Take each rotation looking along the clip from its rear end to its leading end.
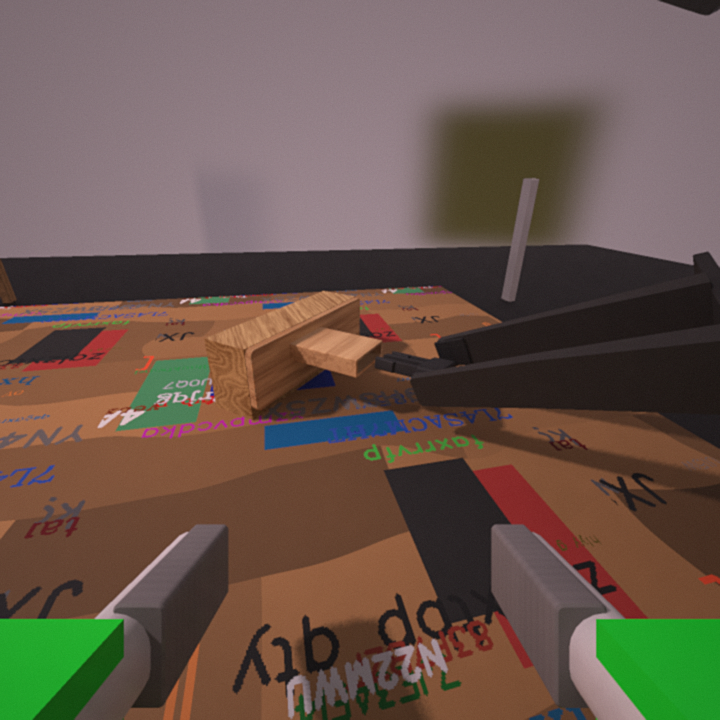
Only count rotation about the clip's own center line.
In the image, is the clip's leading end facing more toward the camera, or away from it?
Away
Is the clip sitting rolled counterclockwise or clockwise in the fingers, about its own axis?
Clockwise
